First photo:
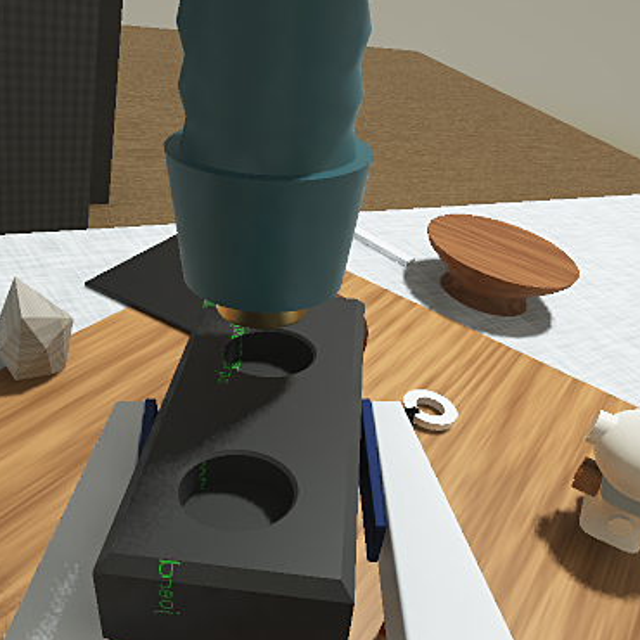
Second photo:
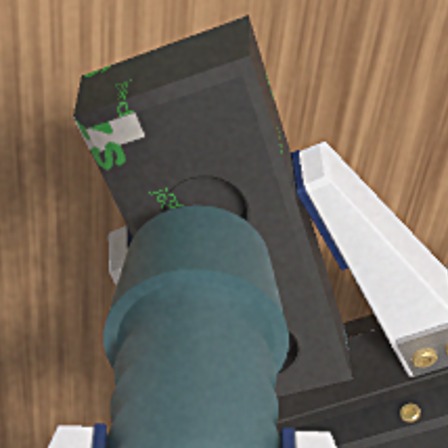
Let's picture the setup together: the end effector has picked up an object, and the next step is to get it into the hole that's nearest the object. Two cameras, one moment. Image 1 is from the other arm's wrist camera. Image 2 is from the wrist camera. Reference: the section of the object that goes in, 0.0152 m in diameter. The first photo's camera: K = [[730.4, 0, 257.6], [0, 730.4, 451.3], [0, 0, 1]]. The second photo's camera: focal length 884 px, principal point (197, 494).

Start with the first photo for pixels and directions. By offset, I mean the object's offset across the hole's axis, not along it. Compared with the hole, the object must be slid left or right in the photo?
Right
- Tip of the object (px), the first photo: (261, 308)
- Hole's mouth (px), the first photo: (268, 351)
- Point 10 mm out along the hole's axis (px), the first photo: (270, 297)
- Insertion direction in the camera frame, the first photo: [-0.03, 0.78, 0.62]
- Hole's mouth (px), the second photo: (205, 216)
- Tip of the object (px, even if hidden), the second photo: (198, 248)
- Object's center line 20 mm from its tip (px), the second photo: (196, 322)
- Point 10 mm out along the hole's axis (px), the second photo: (204, 249)
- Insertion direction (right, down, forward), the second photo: [0.02, -0.79, 0.61]
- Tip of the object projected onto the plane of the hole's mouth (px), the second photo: (199, 220)
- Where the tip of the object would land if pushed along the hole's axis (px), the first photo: (260, 351)
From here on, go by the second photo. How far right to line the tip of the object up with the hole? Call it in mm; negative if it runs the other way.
1.1
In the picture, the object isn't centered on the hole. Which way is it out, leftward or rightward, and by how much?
Leftward, 1.1 mm
